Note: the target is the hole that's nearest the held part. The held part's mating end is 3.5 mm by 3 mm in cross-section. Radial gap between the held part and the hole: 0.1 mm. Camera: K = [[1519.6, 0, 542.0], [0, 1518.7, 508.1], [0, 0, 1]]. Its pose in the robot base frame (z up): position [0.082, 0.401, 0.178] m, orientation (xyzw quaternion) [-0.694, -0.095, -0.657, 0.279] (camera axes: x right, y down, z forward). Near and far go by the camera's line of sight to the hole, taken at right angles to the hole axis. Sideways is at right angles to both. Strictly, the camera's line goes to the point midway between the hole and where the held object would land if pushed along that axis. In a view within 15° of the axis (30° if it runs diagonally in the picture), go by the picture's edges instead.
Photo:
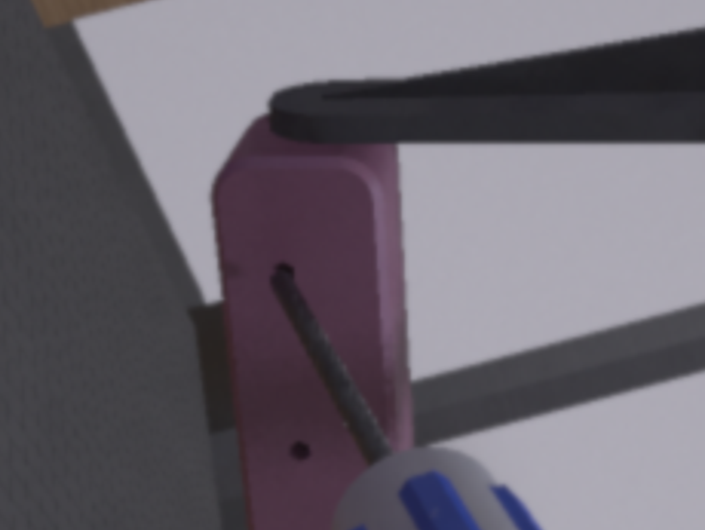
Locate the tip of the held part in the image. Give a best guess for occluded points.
(280, 279)

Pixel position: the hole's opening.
(283, 273)

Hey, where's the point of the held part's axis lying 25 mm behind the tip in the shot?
(318, 348)

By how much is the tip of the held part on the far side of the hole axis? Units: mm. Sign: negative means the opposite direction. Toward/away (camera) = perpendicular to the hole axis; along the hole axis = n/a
0

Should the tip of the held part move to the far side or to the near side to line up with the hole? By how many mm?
0 mm

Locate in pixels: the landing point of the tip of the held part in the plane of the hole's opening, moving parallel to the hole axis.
(283, 272)

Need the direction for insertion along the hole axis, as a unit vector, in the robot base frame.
[0.52, 0.84, 0.14]

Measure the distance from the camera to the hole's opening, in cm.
23.0 cm

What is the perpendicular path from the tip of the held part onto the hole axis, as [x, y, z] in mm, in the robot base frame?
[0.1, -0.1, 0.0]

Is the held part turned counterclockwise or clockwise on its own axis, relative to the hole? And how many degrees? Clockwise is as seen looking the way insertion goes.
Hard to tell from this view: probably between 17 degrees clockwise and 16 degrees counterclockwise. A closer look or another angle would help.

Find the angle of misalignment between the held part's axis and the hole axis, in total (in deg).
20
